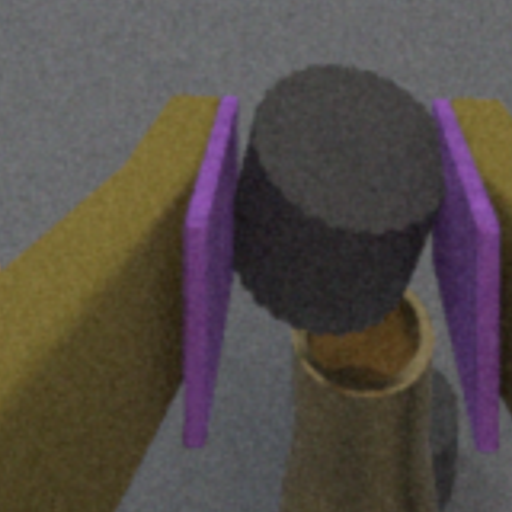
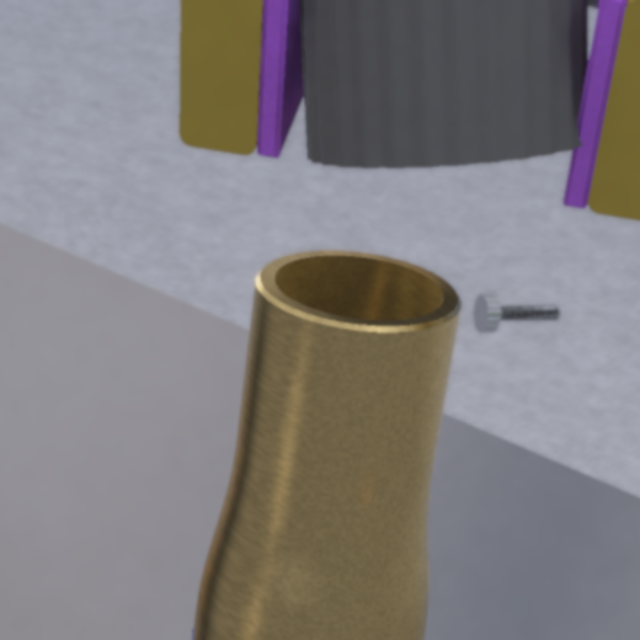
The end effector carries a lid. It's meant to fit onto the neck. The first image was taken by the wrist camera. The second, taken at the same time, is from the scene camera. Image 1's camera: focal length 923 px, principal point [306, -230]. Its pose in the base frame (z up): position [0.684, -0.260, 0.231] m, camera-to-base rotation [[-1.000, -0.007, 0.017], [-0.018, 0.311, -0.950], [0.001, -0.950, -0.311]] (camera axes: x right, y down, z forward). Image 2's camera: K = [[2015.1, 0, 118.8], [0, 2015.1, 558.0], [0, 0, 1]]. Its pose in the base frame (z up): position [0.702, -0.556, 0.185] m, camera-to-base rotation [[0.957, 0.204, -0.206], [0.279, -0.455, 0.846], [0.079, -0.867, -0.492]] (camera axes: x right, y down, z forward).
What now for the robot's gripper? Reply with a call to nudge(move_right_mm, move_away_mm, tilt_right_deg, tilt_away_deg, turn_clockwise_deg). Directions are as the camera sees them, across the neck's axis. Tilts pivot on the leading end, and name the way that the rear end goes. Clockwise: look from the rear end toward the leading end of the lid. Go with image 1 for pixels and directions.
nudge(6.5, 0.0, -12, 9, 0)
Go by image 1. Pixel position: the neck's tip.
[362, 327]
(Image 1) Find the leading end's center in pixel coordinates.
[319, 241]
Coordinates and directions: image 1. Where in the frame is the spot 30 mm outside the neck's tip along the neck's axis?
[367, 160]
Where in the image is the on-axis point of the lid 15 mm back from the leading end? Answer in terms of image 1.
[343, 170]
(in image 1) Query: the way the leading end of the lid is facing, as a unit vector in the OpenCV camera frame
[-0.21, 0.87, 0.45]
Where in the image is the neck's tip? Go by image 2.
[359, 286]
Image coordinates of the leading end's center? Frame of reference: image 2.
[446, 148]
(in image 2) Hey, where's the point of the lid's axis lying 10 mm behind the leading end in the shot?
[443, 42]
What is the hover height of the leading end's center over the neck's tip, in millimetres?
15.6 mm
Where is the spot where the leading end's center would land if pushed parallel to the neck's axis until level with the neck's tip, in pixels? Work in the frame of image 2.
[422, 298]
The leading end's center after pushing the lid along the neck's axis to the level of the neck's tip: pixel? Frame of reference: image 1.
[318, 325]
